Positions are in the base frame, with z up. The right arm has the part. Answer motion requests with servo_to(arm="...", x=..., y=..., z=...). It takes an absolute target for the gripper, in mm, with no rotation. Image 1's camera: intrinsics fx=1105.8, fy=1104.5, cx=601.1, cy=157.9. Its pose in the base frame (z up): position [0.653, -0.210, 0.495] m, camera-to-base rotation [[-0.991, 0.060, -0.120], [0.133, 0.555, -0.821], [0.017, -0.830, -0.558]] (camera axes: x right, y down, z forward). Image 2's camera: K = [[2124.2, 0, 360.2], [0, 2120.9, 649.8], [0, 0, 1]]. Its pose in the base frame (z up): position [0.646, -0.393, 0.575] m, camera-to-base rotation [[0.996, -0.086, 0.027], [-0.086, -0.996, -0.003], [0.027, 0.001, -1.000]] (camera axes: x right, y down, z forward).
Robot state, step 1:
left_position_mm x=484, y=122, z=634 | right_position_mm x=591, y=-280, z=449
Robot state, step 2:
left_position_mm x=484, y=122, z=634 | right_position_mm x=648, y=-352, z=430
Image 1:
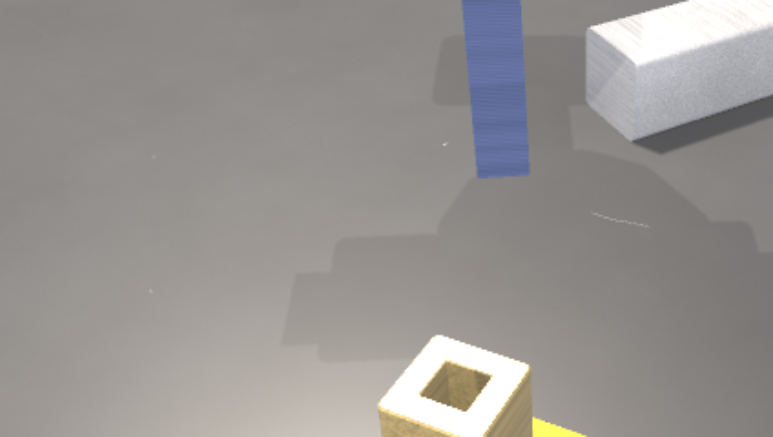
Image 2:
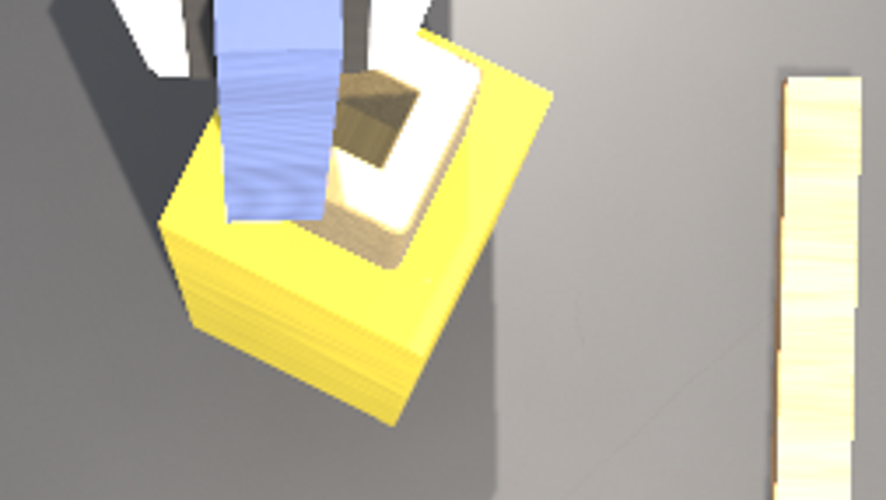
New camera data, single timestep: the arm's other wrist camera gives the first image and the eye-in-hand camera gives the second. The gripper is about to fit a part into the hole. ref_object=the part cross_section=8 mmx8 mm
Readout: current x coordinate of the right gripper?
648
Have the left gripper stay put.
servo_to(arm="left", x=484, y=122, z=634)
